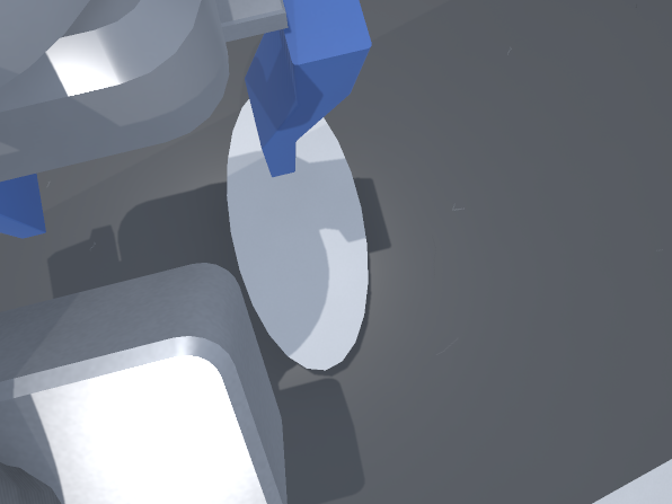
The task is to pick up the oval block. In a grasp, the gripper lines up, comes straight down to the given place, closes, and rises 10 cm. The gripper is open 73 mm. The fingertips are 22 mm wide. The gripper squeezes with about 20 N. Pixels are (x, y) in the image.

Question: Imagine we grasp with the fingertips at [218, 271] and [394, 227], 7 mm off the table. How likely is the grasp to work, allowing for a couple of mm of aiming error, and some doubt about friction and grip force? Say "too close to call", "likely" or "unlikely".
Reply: likely
